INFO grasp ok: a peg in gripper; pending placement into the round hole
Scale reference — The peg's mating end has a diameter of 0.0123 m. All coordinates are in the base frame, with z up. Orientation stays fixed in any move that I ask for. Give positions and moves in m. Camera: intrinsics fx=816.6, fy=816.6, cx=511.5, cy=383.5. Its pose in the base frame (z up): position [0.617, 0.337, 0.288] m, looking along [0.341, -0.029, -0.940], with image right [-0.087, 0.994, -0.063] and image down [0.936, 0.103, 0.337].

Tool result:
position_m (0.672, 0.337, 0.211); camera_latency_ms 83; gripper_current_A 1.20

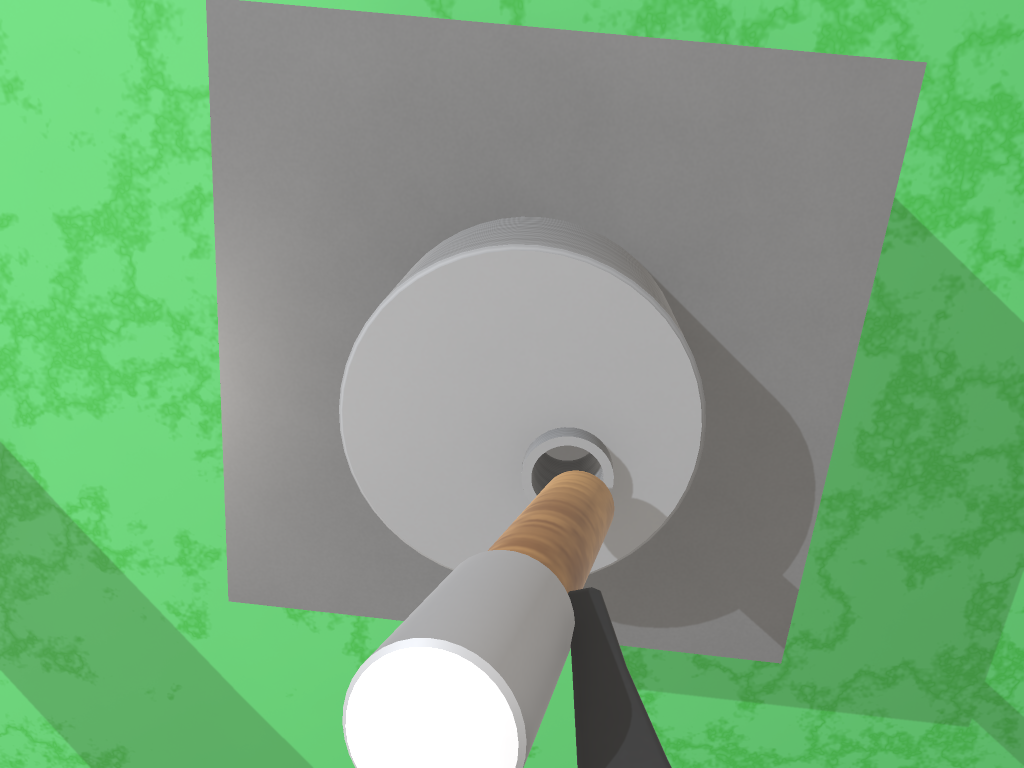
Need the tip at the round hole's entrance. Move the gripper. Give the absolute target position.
(0.671, 0.335, 0.203)
